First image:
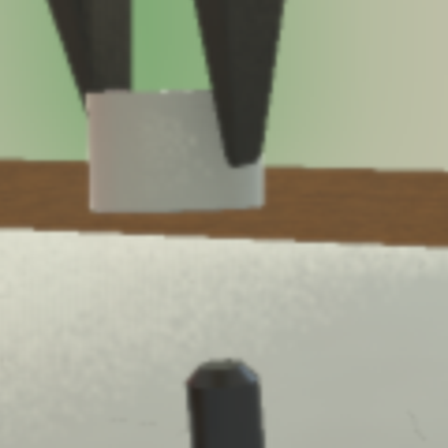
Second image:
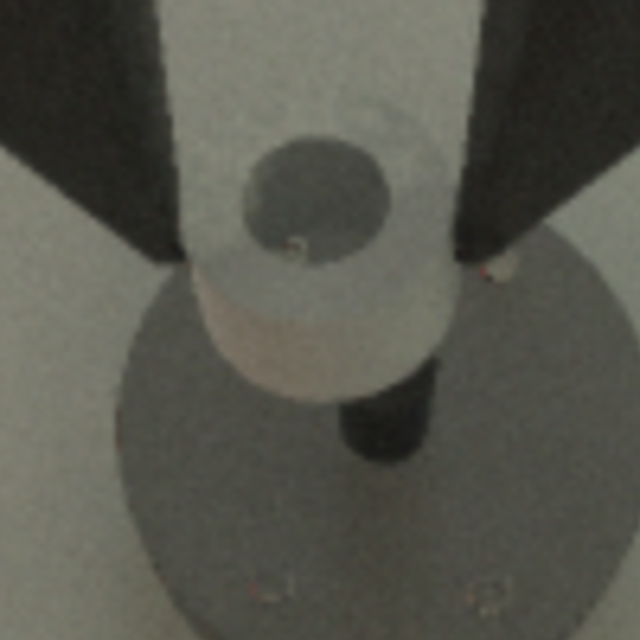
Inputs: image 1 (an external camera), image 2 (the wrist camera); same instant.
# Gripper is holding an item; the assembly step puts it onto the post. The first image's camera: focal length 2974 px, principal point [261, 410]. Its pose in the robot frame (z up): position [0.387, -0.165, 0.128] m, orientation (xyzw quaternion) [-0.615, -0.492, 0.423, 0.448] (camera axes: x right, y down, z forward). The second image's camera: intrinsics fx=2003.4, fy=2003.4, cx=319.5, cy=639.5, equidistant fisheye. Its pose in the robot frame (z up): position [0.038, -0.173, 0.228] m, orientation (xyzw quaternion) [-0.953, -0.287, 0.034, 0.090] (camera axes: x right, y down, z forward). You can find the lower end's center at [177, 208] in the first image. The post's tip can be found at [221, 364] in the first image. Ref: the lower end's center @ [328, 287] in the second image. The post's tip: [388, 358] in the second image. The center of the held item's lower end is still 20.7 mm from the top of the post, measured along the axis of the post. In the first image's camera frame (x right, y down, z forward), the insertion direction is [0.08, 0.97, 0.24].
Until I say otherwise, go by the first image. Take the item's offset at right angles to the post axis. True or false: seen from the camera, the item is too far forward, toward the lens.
False
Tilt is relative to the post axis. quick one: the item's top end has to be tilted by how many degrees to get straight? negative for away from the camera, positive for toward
+7°
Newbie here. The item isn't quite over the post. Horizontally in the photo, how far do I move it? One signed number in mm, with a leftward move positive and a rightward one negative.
-4.0 mm
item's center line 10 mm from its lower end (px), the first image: [174, 132]
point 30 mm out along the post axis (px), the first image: [202, 140]
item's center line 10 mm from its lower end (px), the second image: [320, 232]
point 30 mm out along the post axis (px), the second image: [394, 243]
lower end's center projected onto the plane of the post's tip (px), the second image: [330, 362]
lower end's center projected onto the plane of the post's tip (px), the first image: [190, 360]
